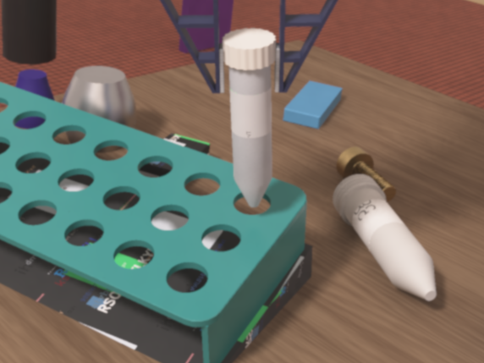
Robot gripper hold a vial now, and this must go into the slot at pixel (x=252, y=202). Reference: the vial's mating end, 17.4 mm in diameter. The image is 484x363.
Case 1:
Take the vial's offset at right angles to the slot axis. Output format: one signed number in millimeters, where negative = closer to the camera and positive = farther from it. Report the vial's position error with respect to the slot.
-11
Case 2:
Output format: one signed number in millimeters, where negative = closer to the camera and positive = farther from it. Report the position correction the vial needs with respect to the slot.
11
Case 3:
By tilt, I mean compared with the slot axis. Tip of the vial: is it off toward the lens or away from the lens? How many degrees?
Toward the lens, 6°
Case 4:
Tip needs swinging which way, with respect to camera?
Away from the camera.
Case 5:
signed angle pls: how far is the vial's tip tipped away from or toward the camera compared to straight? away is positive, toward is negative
-6°
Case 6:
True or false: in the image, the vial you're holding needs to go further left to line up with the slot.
True
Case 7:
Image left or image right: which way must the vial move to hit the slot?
Image left
